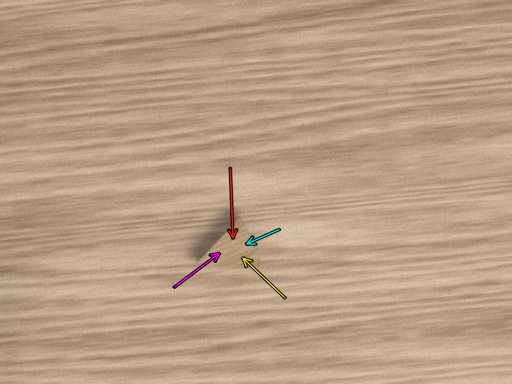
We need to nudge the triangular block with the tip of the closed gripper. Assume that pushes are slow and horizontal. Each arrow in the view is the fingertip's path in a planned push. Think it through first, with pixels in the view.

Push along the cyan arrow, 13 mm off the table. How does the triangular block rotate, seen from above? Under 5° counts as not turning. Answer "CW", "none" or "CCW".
Center of mass: (233, 249)
Path: (279, 229) to (246, 243)
The line of the push goes through the center of mass.
That leaves almost no lever to turn it.
Answer: none
